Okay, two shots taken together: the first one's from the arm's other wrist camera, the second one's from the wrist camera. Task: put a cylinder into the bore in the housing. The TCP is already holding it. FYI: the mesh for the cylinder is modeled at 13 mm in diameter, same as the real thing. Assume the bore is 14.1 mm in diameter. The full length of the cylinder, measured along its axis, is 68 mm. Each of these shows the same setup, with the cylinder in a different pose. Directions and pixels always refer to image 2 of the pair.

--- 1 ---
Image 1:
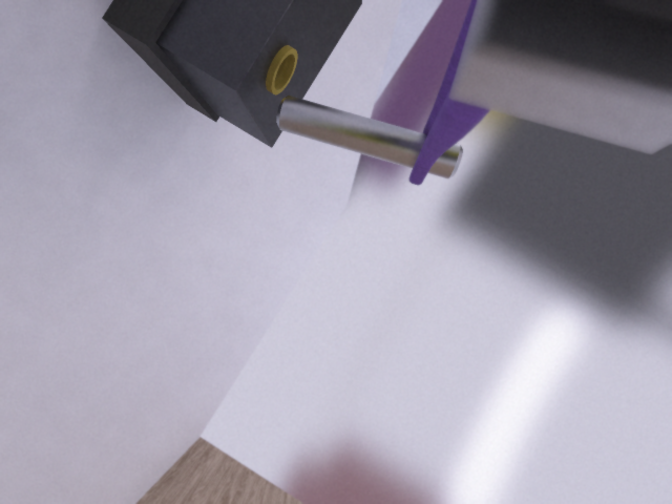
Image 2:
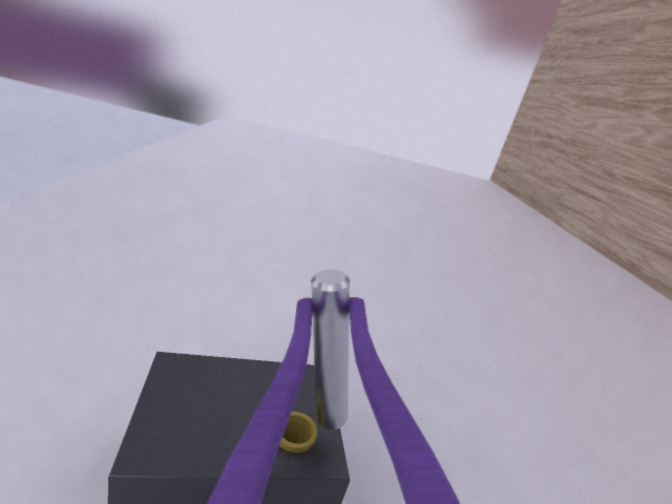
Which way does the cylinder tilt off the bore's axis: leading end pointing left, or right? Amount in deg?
13° right
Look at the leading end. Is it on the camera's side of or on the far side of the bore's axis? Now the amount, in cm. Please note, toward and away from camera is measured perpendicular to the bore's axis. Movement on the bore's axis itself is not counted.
0.42 cm to the far side
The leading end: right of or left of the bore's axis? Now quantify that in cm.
1.30 cm right
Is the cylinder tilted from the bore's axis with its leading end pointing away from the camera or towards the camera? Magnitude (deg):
6° away

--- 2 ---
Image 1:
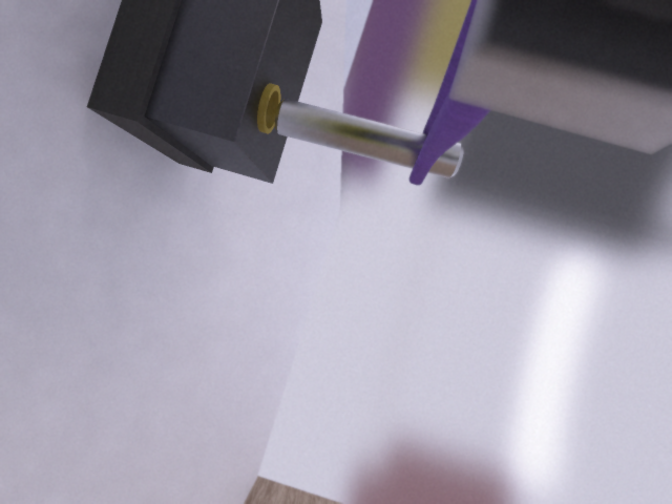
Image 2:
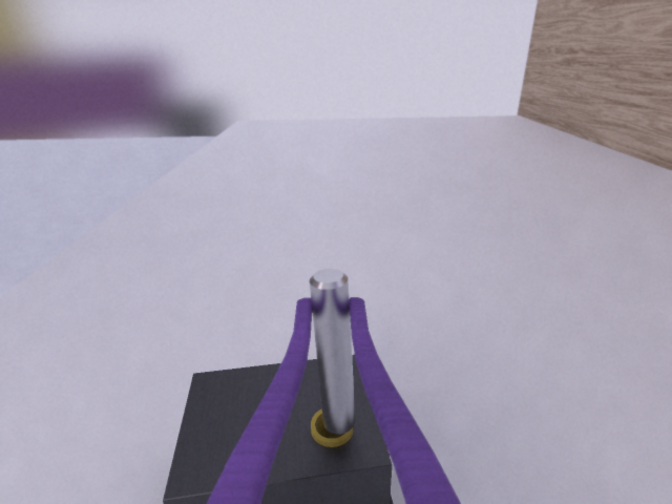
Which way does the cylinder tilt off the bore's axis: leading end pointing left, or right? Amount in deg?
2° right
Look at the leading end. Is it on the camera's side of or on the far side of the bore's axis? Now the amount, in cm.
0.31 cm to the camera's side
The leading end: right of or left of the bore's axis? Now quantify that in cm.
0.30 cm right
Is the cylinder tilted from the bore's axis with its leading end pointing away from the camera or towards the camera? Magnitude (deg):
2° towards
